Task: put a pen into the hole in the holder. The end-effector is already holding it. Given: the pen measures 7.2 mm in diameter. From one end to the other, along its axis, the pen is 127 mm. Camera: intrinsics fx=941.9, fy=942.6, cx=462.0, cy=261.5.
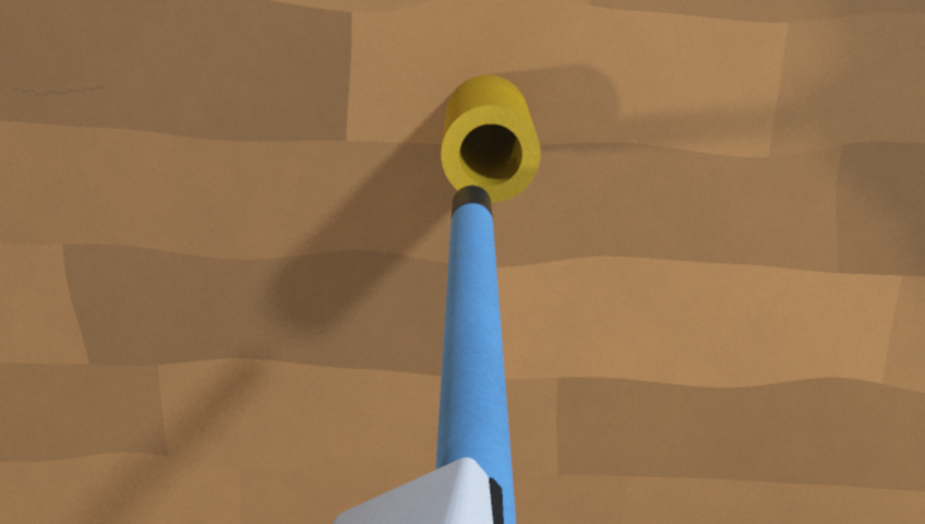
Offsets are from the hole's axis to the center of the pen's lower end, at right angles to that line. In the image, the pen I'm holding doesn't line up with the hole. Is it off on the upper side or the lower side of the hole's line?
lower
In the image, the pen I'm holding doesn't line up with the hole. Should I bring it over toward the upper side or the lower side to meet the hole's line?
upper
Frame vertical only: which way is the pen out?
Toward the bottom
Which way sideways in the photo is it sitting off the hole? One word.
left
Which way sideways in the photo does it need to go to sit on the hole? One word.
right
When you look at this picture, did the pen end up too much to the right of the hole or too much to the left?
left
